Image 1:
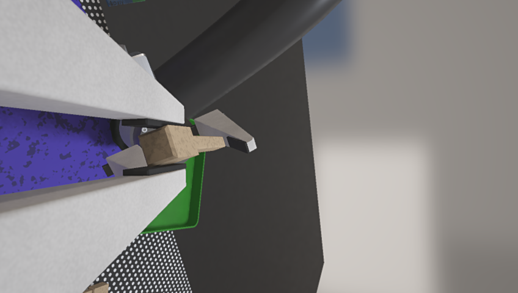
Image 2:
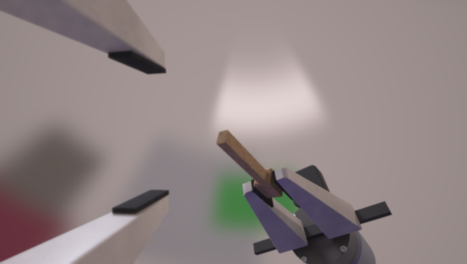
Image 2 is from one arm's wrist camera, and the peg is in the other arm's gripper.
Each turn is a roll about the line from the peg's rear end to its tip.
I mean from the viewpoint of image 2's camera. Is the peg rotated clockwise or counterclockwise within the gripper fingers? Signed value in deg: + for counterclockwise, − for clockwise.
-16.9

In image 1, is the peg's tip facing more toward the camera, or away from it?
Away

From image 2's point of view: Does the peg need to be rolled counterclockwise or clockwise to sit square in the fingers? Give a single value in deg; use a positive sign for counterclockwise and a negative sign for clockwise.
+16.9

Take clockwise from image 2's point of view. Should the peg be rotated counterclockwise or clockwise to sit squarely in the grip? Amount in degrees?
Counterclockwise, 16.9 degrees
